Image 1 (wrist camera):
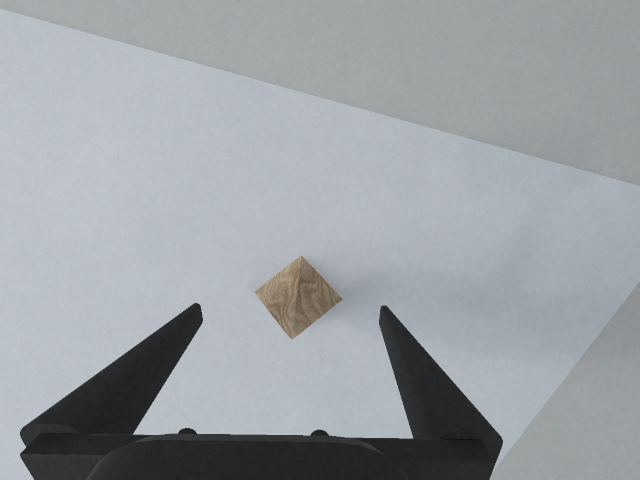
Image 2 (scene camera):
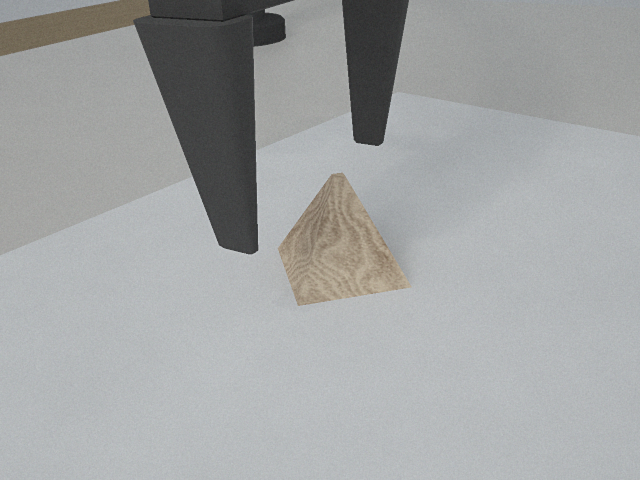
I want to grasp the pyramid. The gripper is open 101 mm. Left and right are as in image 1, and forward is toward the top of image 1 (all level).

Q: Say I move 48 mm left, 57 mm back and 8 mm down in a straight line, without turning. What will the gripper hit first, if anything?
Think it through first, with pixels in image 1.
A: Path of the gripper's tip: [290, 313] to [224, 377]
Height above the table: 34 mm to 26 mm
Nothing is in the way.
Answer: Nothing
